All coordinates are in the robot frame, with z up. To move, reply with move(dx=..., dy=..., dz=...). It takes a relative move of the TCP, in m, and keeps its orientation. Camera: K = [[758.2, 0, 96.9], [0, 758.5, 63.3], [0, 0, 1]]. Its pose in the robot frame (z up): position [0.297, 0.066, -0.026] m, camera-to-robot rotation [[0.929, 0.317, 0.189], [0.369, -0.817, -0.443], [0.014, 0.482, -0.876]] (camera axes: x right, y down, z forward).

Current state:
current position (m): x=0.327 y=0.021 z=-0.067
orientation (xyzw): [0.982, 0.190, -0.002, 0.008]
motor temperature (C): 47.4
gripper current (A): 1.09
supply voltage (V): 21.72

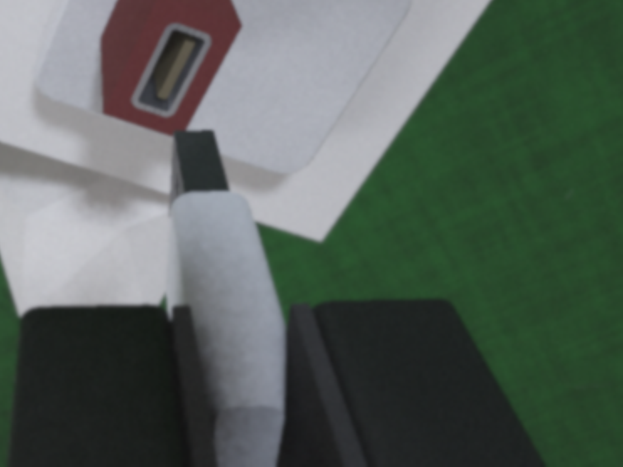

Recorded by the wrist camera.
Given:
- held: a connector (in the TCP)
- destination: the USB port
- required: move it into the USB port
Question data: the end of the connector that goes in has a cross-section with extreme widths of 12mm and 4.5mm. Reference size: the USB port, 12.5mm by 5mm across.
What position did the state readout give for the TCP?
x=0.327 y=0.021 z=-0.067
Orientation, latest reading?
[0.982, 0.190, -0.002, 0.008]
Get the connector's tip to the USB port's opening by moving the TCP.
move(dx=0.000, dy=0.000, dz=-0.023)
